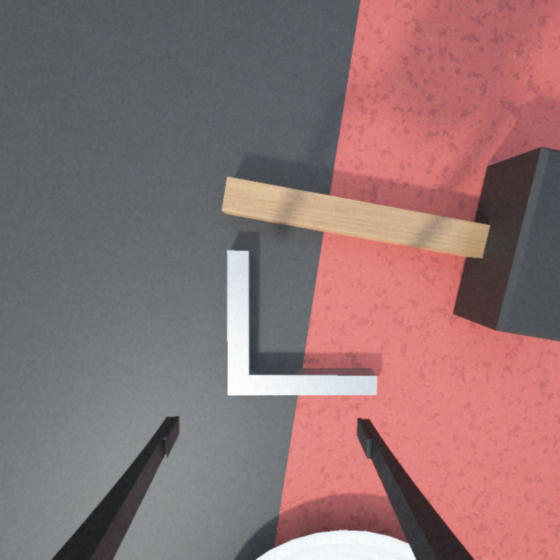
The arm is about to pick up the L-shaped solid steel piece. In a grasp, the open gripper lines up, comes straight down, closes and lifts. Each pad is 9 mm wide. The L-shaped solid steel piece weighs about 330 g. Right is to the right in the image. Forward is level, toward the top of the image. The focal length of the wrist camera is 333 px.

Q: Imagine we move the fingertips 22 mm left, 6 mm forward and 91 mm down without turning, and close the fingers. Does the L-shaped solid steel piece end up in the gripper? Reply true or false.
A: true

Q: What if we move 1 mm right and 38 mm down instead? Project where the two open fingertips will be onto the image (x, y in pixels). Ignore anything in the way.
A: (199, 388) and (341, 390)

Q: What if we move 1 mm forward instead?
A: (179, 422) and (356, 424)
